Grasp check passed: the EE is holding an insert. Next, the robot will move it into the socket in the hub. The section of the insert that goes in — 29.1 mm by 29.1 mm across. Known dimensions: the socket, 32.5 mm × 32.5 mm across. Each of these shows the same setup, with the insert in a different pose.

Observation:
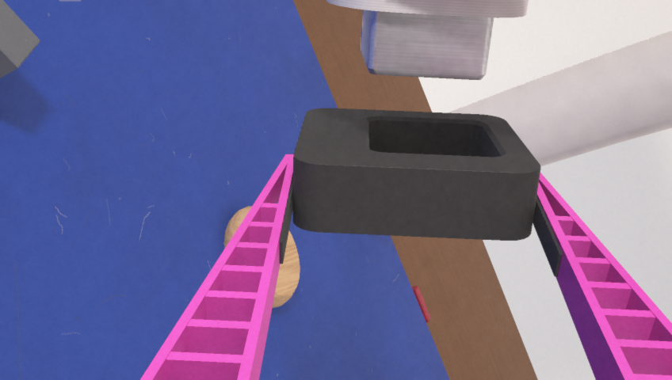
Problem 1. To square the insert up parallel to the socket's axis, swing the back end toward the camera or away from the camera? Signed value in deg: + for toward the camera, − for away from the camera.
-0.5
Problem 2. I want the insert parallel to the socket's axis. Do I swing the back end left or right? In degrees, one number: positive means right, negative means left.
-1.6
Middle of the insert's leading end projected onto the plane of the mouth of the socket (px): x=413, y=129

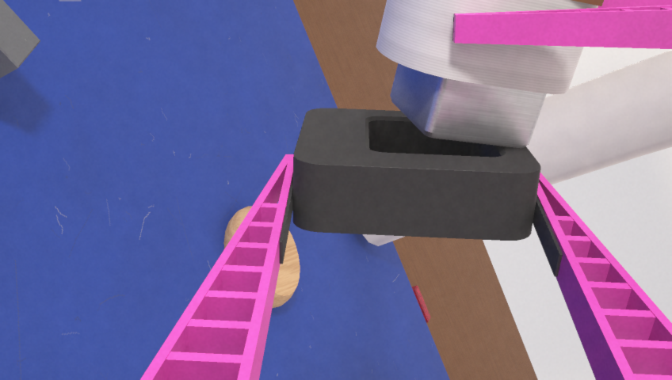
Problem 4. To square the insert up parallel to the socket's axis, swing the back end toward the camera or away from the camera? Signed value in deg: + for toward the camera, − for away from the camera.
-0.9
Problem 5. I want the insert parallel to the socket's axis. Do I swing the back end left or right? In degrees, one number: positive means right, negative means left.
-10.3
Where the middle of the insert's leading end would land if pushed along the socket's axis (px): x=454, y=135

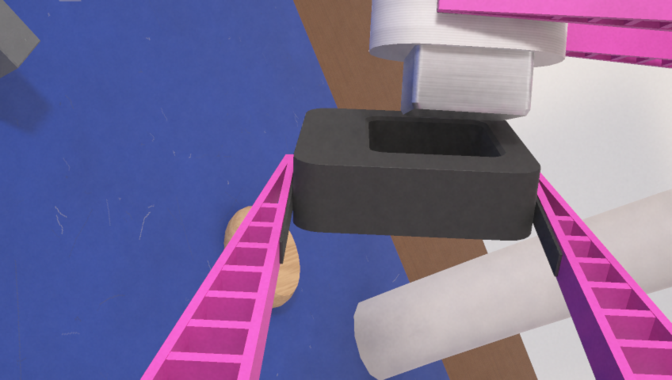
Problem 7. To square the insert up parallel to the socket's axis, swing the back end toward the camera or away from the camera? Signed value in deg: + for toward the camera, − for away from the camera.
18.0
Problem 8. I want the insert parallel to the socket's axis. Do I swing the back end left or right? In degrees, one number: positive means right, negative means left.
1.5
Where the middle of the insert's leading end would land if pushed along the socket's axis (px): x=458, y=135

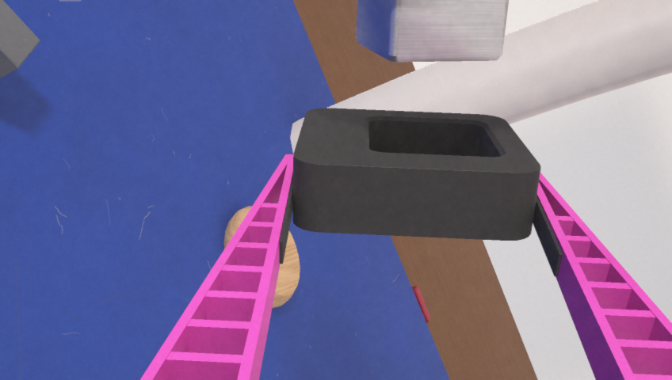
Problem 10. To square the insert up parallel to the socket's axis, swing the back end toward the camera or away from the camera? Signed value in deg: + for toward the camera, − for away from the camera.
0.0
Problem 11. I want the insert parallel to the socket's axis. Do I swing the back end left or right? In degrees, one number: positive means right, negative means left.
0.0
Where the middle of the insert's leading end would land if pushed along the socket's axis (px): x=418, y=133

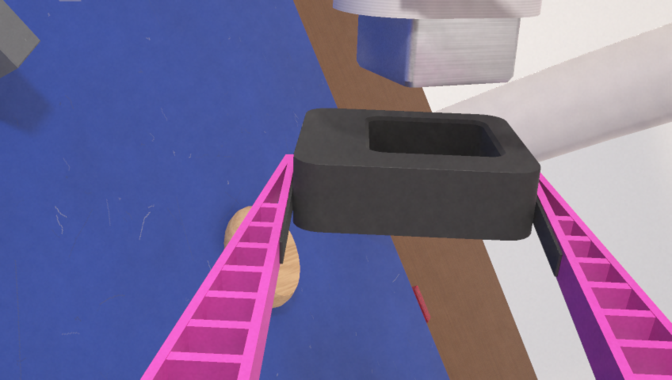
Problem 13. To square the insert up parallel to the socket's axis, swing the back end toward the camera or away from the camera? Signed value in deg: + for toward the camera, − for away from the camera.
0.3
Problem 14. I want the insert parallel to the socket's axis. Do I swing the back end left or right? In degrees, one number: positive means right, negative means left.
0.1
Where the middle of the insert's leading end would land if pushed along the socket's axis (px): x=425, y=141

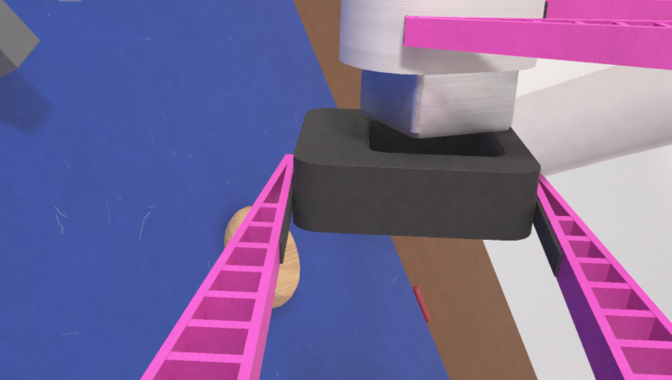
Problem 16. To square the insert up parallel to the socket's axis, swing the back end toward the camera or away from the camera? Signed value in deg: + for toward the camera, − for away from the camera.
1.3
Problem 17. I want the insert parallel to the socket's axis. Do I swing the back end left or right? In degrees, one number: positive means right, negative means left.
0.2
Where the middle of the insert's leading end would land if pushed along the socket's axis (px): x=431, y=139

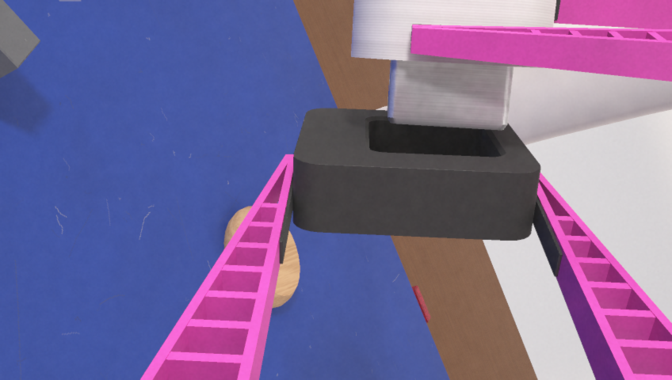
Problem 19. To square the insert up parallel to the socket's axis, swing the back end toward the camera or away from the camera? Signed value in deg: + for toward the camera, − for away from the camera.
9.2
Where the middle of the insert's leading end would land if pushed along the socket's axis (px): x=441, y=135

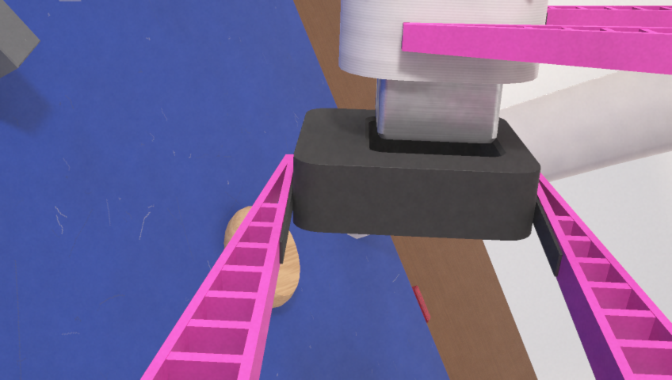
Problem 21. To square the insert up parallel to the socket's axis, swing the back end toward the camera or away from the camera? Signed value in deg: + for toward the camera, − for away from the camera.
0.0
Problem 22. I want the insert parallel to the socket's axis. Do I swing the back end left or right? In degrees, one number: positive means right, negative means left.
0.0
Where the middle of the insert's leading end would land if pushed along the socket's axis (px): x=430, y=134
